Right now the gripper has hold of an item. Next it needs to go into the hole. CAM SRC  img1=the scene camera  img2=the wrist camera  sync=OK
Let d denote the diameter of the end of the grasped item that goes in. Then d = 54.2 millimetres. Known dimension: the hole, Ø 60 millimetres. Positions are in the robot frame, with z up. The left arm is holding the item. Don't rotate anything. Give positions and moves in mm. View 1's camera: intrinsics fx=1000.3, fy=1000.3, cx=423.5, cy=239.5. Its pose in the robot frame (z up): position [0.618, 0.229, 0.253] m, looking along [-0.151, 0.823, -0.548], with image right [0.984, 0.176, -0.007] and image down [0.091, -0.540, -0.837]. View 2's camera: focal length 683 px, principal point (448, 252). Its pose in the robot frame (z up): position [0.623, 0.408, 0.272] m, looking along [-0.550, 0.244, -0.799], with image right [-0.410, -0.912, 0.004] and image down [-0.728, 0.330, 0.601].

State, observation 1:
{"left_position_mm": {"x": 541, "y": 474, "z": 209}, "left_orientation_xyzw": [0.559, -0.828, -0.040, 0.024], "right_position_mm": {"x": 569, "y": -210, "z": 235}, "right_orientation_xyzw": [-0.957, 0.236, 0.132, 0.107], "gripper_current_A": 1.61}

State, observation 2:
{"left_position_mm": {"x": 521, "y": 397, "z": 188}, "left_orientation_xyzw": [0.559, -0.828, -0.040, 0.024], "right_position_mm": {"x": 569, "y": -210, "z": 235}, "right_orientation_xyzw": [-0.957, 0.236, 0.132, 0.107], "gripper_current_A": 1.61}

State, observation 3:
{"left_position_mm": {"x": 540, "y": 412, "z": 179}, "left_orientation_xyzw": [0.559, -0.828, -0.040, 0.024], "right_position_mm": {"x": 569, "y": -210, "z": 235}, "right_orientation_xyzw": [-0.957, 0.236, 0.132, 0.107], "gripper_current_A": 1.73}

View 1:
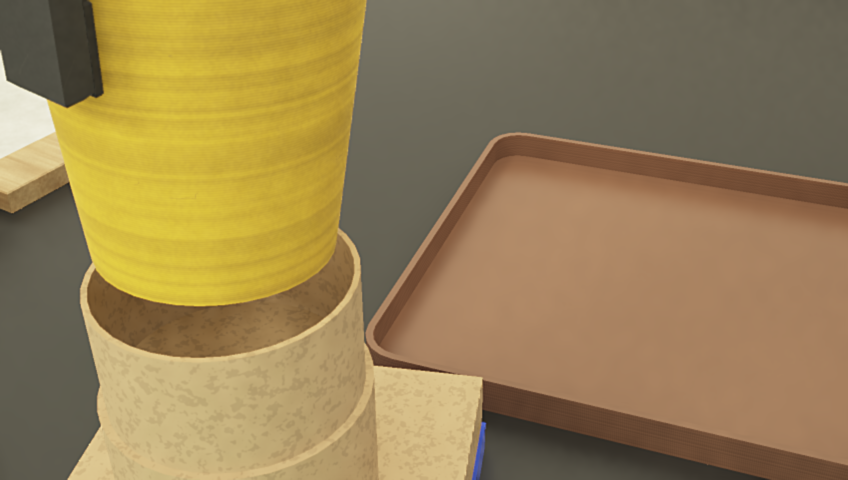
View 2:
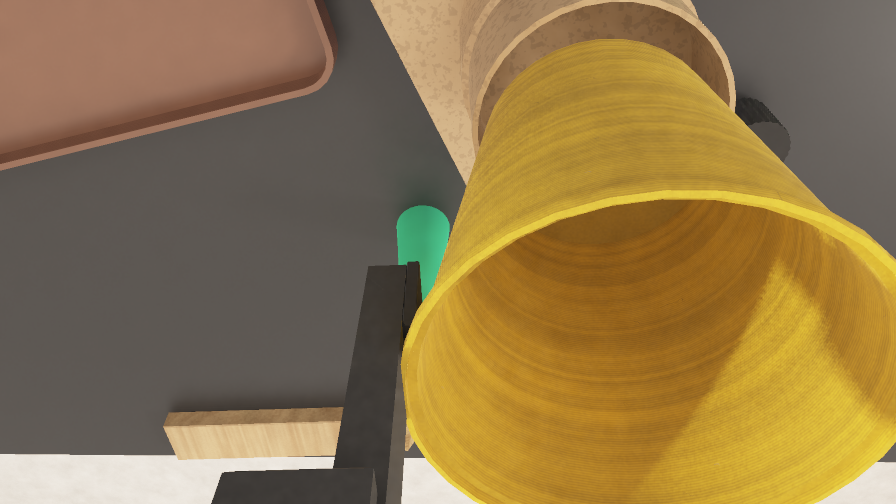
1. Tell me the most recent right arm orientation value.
[-0.957, 0.236, 0.132, 0.107]
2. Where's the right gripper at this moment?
{"x": 569, "y": -210, "z": 235}
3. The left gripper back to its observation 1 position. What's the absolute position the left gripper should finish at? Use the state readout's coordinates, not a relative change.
{"x": 541, "y": 474, "z": 209}
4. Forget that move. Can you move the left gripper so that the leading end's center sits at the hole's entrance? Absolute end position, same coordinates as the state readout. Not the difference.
{"x": 542, "y": 409, "z": 172}
